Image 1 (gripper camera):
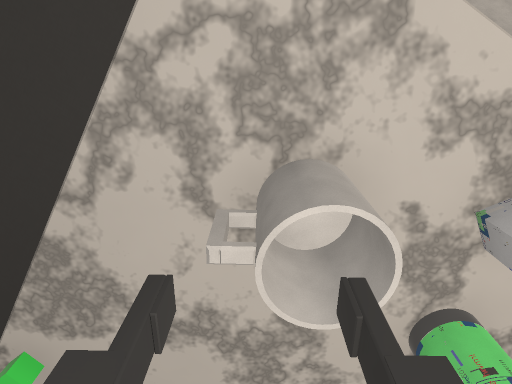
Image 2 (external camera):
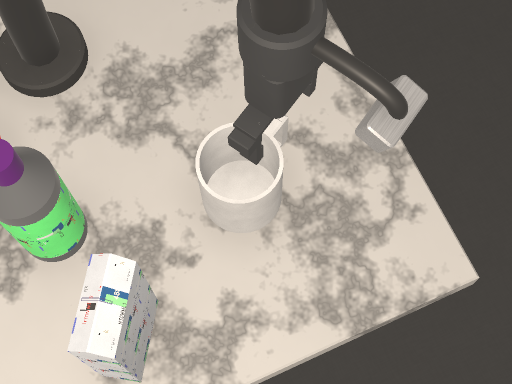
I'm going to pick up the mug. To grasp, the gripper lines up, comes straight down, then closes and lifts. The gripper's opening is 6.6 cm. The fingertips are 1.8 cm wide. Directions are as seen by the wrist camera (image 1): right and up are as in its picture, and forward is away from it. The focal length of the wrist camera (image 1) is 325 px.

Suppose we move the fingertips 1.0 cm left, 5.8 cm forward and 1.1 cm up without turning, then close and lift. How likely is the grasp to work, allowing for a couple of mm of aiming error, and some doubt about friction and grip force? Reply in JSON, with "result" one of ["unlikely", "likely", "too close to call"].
{"result": "likely"}

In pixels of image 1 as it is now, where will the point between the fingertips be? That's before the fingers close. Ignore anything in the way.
[239, 244]
